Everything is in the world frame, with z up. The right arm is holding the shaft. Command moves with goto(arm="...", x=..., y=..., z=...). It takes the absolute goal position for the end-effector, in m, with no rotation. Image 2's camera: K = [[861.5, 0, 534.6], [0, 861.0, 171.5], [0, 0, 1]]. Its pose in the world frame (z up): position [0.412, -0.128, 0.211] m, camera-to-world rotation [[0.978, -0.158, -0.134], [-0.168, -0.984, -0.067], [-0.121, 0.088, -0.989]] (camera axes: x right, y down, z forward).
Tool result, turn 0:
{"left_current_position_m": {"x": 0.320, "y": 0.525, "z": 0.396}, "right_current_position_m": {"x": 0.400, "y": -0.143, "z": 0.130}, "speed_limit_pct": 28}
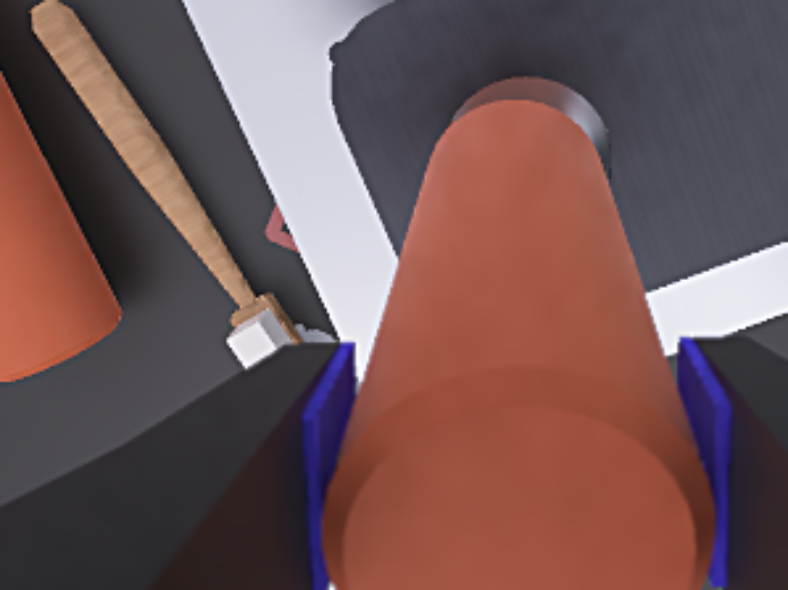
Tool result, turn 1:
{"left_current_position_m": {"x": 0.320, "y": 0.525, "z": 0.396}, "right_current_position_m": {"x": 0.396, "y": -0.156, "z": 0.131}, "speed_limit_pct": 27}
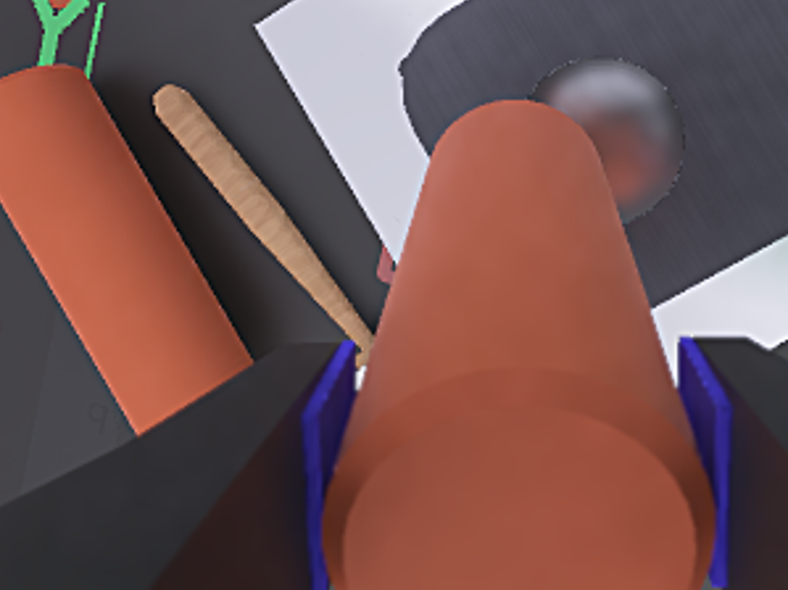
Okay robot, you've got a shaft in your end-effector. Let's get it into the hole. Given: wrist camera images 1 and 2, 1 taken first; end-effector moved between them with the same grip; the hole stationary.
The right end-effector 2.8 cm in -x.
goto(arm="right", x=0.368, y=-0.156, z=0.131)

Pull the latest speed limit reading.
27%
